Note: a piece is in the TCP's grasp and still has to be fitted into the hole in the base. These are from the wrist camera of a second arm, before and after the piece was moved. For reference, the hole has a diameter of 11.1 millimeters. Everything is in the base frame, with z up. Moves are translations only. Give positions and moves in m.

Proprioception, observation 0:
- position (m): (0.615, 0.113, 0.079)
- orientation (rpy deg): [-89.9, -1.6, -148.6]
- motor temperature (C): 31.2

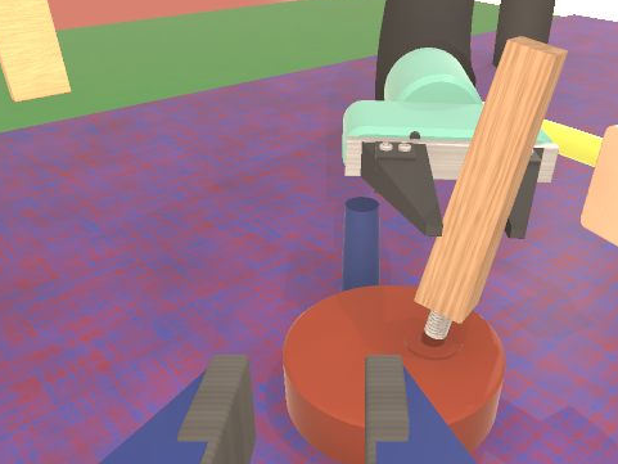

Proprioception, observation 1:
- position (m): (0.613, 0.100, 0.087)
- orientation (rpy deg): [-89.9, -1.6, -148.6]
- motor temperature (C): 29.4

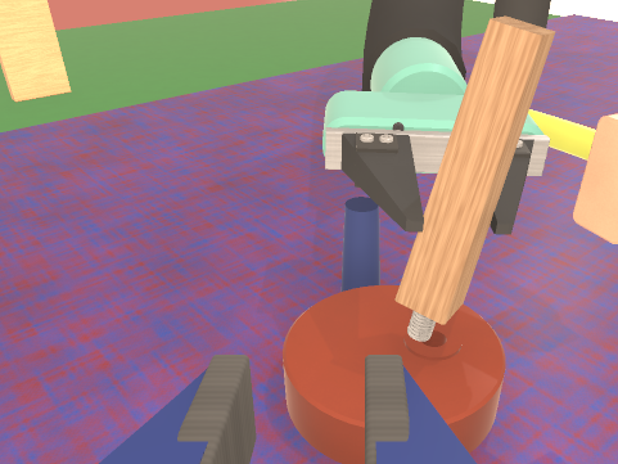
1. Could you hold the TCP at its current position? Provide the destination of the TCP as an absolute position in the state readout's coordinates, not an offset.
(0.613, 0.100, 0.087)
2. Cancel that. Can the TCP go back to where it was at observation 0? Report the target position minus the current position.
(0.002, 0.013, -0.008)
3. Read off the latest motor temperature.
29.4 C
